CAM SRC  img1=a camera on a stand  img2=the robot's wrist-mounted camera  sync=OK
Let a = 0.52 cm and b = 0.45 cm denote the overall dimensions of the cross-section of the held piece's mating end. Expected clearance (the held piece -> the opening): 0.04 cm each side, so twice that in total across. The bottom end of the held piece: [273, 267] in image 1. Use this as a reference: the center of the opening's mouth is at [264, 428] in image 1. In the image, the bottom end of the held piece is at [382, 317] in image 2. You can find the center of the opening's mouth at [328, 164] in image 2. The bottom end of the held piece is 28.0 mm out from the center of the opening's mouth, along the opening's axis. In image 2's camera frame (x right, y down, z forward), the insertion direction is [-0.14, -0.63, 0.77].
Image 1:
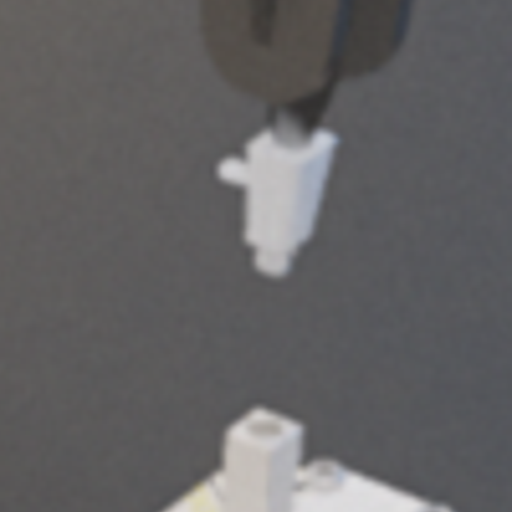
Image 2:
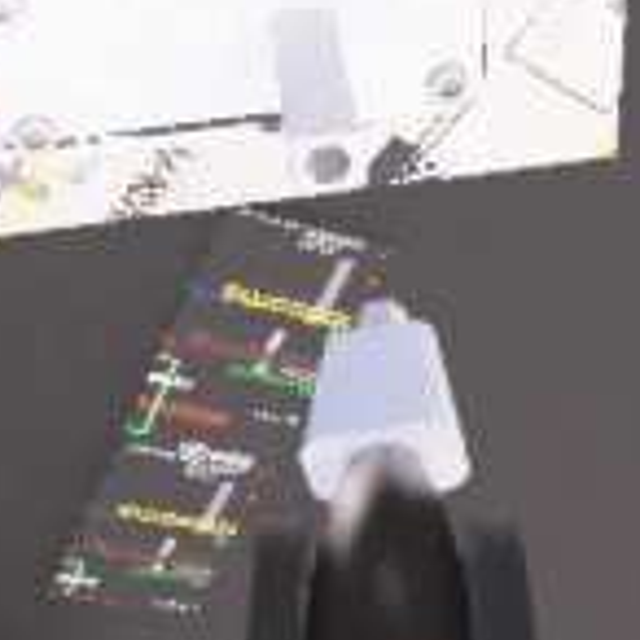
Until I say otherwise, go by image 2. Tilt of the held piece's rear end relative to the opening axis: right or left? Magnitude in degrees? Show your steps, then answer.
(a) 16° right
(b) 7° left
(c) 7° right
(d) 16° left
Tip at [382, 317]
30 mm back along its center line: [386, 563]
If it were straight, that would be at [433, 555]
The difference has a component of 47.2 px left
At about 12.21 px/mm, that's 47.2 / 12.21 = 3.9 mm
Its rear end leans asin(3.9 / 30) = 7° that way, so its tip points right
Answer: b

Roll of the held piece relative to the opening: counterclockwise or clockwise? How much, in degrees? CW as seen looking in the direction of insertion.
Can't tell exactly from this view: somewhere between 7° clockwise and 21° counterclockwise. I'd look again from closer, or from another side.

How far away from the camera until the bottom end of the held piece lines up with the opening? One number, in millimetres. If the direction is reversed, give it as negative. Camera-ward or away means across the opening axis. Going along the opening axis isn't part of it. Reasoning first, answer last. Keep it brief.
Image 2: tip at [382, 317], opening at [328, 164]
Image 1: tip at [273, 267], opening at [264, 428]
Let g be the gap along the axis, d the offset away from image 2's camera, and s the offset to the right in image 2
s ≈ 2.4 mm
In image 2 it looks 15.8 mm out along the axis: 0.57 g + 0.82 d - 0.01 s = 15.8
In image 1 it looks 22.9 mm out along the axis: 0.86 g + 0.21 d - 0.46 s = 22.9
Solving: g = 27.9 mm, d = -0.1 mm
Answer: 0.1
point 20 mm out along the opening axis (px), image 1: [276, 309]
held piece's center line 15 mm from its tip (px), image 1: [288, 170]
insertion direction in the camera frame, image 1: [-0.07, 0.92, 0.39]
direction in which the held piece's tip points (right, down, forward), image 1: [-0.13, 0.95, 0.28]
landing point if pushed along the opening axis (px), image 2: [348, 160]
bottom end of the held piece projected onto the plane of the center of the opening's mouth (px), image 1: [257, 435]
